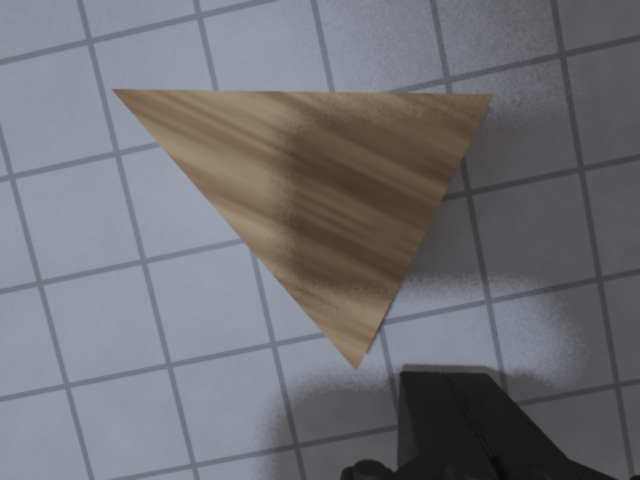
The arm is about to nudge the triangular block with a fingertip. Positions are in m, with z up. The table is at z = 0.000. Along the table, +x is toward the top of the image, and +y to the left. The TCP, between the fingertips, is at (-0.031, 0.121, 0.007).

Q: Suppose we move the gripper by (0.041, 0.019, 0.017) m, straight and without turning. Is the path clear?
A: No
